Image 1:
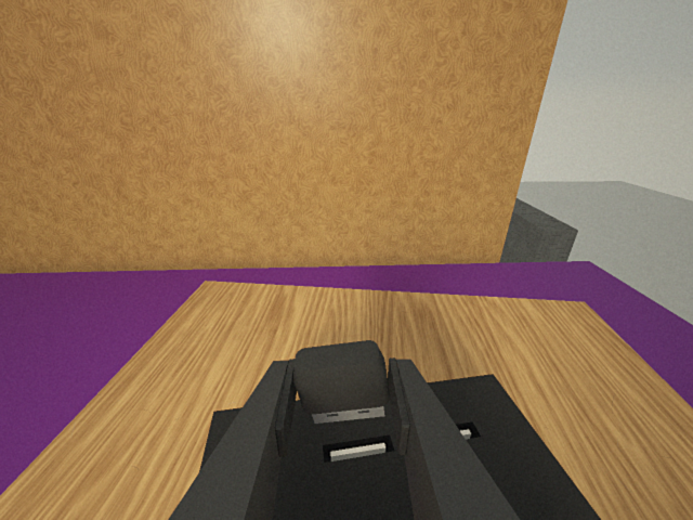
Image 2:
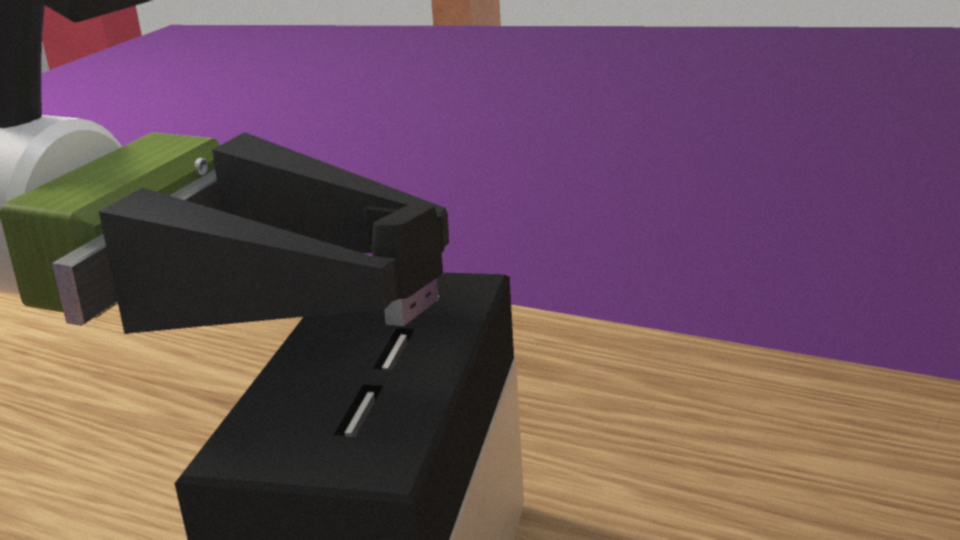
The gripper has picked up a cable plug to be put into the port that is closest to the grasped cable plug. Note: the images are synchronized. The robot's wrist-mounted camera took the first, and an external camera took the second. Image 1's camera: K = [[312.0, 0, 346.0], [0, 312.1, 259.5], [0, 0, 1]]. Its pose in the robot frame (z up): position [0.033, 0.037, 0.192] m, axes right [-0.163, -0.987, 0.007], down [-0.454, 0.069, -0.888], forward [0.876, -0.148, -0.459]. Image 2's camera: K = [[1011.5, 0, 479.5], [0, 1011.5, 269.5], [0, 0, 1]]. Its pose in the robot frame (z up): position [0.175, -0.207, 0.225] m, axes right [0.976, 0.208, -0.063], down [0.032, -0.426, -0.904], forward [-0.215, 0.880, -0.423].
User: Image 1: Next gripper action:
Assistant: Swing the cable plug's top 9° right and 4° away from the camera, pivoting on its leading end. Turn it 8° counterclockwise, as seen from its top. Shift the cable plug 3 mm right and 5 mm toward the camera. Then slide it straight in.

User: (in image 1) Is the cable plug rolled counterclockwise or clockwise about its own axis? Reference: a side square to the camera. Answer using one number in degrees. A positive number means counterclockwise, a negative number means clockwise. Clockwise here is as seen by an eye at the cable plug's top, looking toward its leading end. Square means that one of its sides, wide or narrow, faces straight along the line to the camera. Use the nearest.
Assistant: -10
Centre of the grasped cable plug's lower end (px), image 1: (349, 412)
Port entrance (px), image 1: (358, 448)
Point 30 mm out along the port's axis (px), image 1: (360, 383)
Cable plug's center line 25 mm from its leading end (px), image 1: (337, 360)
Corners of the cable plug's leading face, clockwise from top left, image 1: (316, 409), (382, 402), (384, 416), (314, 424)
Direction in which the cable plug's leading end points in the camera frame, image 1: [0.14, 0.85, 0.50]
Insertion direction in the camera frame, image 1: [-0.01, 0.89, 0.46]
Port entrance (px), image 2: (394, 348)
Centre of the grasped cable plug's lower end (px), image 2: (413, 312)
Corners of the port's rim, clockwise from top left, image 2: (396, 327), (415, 328), (392, 370), (371, 369)
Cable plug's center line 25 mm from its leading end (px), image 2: (405, 222)
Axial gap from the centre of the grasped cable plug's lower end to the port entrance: 10 mm
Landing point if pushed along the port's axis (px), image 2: (416, 345)
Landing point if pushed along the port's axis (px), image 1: (349, 432)
